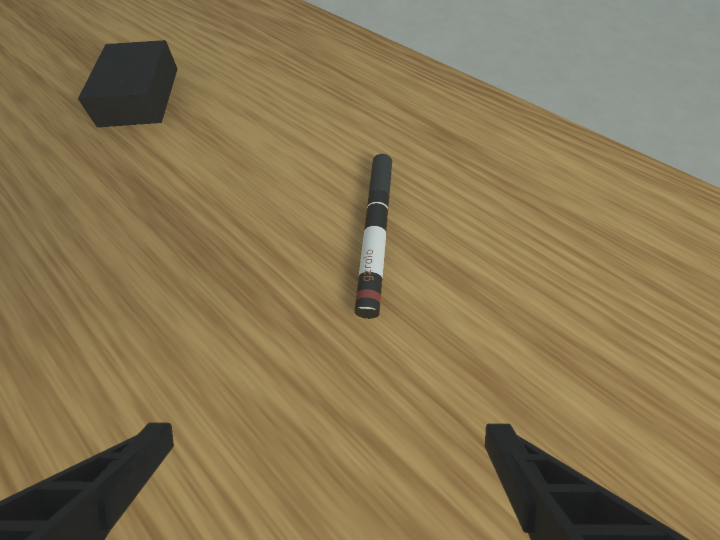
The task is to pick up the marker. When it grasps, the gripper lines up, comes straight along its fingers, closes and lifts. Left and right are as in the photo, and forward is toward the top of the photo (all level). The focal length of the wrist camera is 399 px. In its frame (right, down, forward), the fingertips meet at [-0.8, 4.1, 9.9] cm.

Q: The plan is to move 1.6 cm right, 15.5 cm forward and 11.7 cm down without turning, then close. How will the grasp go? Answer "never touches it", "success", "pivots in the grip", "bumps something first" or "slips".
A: success

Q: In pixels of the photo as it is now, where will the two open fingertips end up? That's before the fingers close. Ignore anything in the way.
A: [319, 236] and [429, 236]

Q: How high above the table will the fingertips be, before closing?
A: 1.1 cm

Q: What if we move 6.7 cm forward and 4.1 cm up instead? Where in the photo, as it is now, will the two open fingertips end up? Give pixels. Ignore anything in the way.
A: [175, 123] and [478, 119]

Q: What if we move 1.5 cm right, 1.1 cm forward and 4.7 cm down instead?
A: [277, 428] and [490, 429]
